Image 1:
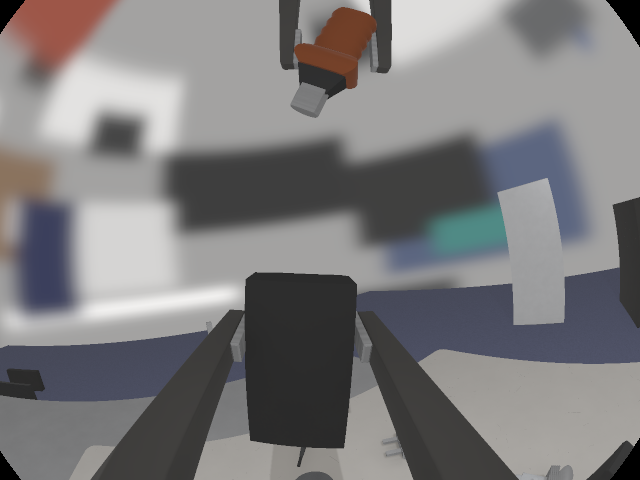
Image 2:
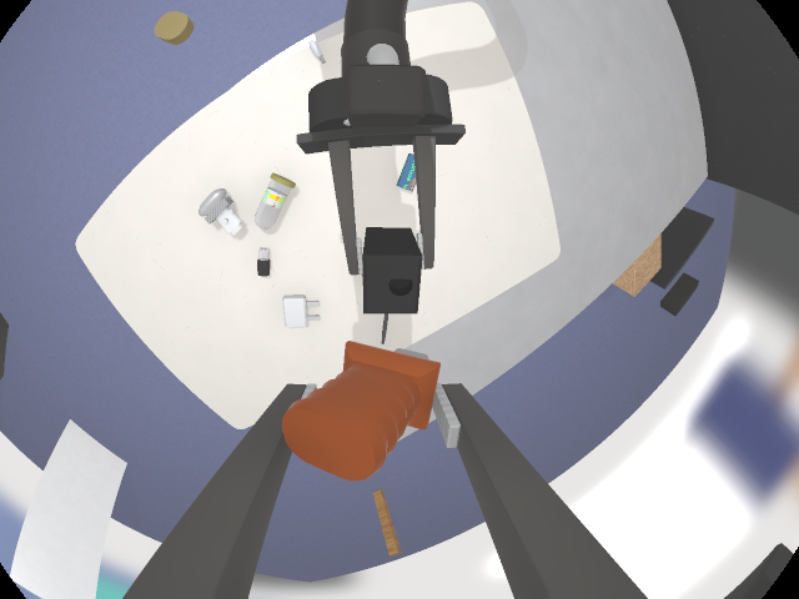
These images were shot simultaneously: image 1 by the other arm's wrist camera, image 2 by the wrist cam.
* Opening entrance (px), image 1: (291, 273)
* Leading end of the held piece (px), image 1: (303, 111)
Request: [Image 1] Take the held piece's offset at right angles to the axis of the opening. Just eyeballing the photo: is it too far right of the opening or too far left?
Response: It's too far right.
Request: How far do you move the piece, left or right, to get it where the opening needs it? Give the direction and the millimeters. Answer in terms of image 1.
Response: 1.1 mm left
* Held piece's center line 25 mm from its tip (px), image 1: (329, 62)
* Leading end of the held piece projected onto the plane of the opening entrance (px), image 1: (294, 273)
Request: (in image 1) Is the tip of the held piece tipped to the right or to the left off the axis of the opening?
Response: Left
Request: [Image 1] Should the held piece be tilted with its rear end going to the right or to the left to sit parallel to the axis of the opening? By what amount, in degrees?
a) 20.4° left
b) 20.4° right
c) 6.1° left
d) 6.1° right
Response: a
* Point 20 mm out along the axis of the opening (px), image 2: (404, 304)
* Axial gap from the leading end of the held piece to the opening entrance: 63.0 mm
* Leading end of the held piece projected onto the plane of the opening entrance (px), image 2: (398, 280)
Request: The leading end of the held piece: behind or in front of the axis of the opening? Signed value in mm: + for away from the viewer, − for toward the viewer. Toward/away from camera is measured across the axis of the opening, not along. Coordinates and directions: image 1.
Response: -2.8
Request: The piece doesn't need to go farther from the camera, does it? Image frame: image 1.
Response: Yes, it does.
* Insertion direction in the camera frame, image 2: [-0.06, -0.49, 0.87]
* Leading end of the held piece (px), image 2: (411, 360)
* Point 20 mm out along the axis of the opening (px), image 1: (293, 215)
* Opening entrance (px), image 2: (400, 285)
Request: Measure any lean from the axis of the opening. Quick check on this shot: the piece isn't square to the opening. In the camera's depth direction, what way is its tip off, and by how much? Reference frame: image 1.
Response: Away from the camera, 25.1°
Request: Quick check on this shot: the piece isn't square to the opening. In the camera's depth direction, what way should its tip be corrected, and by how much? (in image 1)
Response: Toward the camera, 25.1°
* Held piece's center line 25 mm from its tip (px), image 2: (384, 387)
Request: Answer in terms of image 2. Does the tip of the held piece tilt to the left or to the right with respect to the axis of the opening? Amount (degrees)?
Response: 18.6° right
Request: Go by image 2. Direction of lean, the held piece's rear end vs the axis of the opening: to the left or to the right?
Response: Left
